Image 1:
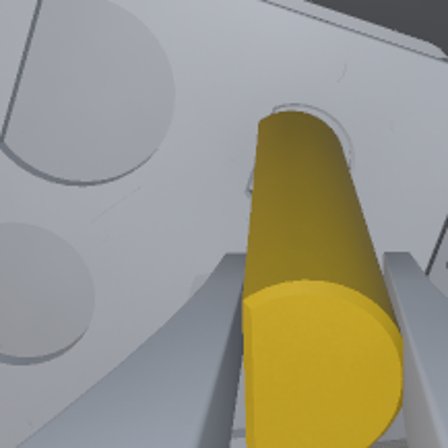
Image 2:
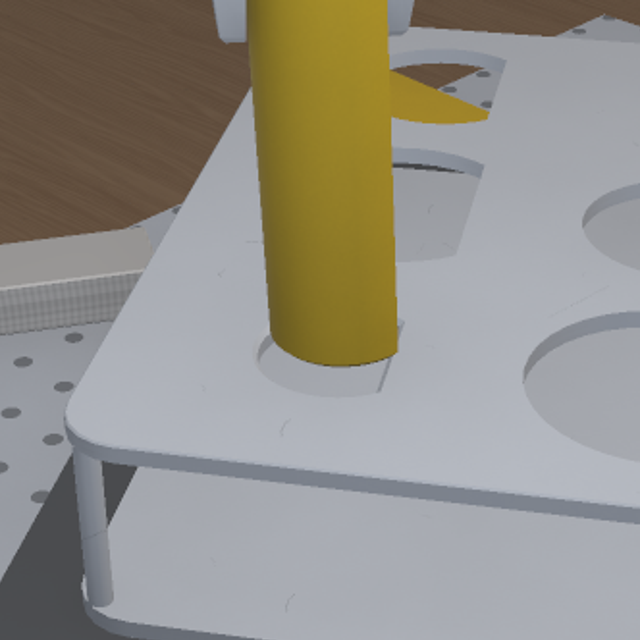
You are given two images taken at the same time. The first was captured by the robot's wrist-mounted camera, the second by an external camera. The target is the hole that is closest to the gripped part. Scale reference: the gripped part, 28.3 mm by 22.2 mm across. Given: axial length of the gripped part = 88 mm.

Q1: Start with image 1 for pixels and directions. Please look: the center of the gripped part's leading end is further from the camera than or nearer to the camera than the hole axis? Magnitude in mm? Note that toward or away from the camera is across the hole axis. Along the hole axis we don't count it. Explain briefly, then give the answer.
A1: Image 1: leading end at [290, 161], hole at [294, 162]
Image 2: leading end at [346, 329], hole at [339, 350]
Let g be the gap along the axis, d the offset away from image 1's camera, and s the offset to the right in image 1
s ≈ -1.2 mm
In image 1 it looks -0.1 mm out along the axis: 0.33 g + 0.94 d + 0.01 s = -0.1
In image 2 it looks 3.8 mm out along the axis: 0.85 g + 0.52 d - 0.04 s = 3.8
Solving: g = 5.7 mm, d = -2.1 mm
Answer: Nearer, 2.1 mm
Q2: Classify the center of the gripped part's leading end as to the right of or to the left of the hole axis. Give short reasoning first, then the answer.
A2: Leading end at [290, 161], hole at [294, 162]
Gap along the axis ≈ 5.7 mm
Pushed straight in, it lands at [290, 154]
Its miss has a component of 4.3 px to the left
Scale that way ≈ 3.67 px/mm
Offset = 4.3 / 3.67 = 1.2 mm
Answer: Left
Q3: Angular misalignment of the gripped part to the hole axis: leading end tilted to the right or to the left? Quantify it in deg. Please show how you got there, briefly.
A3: Leading end at [290, 161]
50 mm back along its center line: [296, 249]
If it were straight, that would be at [286, 249]
The difference has a component of 10.3 px to the right
At about 5.29 px/mm, that's 10.3 / 5.29 = 1.9 mm
Its tail end leans asin(1.9 / 50) = 2° that way, so its leading end points to the left
Answer: Left, 2°
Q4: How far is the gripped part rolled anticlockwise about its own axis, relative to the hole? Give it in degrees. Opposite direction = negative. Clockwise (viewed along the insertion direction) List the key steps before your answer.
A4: Across its leading end, its midline runs from [252, 162] to [328, 160]
Matched to the hole, that would run from [254, 150] to [326, 172]
So it's rolled about 19° anticlockwise
Answer: 19
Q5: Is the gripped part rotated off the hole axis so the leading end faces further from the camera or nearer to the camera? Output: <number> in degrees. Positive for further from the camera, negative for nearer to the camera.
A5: 0
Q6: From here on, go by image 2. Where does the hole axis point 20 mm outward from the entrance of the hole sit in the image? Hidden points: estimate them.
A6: [338, 257]
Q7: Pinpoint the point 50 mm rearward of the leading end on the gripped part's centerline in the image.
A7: [333, 80]
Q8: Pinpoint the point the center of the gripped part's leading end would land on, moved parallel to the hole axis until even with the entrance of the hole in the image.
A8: [346, 355]
